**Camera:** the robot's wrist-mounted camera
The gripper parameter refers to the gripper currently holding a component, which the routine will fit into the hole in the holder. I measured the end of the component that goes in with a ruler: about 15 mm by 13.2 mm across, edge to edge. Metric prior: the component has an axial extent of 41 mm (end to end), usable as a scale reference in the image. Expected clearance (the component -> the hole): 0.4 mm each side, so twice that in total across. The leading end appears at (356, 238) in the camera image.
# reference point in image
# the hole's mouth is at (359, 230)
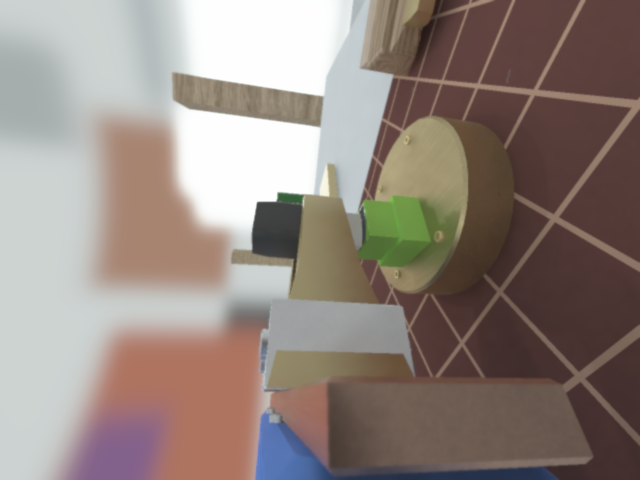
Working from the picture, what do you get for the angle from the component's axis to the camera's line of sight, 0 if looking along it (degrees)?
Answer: 72°

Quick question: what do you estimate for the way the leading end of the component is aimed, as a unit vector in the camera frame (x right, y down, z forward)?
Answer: [0.98, 0.10, 0.16]

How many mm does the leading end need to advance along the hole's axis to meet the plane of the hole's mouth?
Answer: 1.1 mm

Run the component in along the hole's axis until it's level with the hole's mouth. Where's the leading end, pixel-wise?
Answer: (358, 238)

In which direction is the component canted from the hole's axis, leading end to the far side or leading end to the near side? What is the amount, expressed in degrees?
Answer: 0°

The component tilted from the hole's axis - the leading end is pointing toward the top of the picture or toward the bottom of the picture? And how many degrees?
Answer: Down, 2°

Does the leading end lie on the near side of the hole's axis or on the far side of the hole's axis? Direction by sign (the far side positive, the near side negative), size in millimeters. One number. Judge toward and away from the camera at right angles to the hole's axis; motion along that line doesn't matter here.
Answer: -0.6

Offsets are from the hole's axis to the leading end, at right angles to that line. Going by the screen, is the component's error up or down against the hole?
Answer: The error is down on the screen.

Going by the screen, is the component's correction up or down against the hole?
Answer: The correction is up on the screen.

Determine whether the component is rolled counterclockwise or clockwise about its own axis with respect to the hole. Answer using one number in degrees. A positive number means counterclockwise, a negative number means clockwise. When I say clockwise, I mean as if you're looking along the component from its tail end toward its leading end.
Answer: 0
